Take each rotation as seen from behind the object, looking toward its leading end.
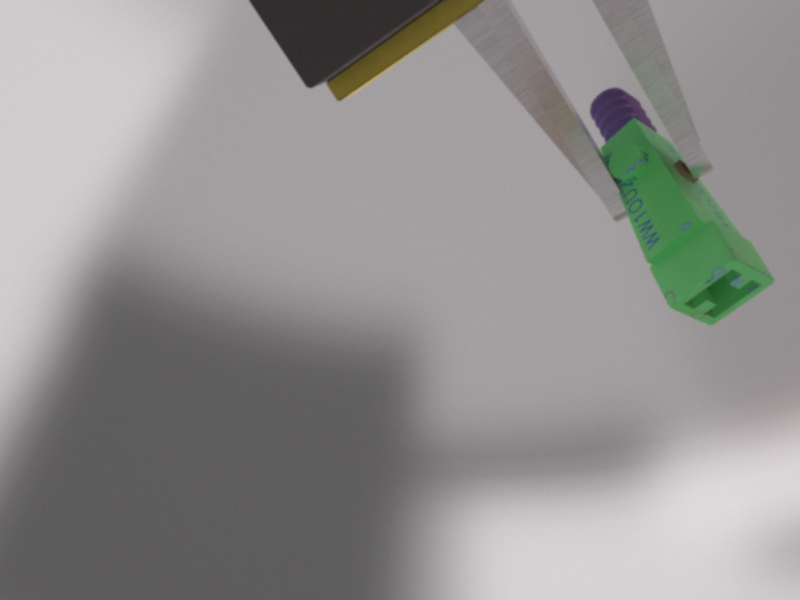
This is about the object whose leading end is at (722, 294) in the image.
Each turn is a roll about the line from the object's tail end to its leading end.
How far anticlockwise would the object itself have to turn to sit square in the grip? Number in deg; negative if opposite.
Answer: 16
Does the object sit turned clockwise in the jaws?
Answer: yes
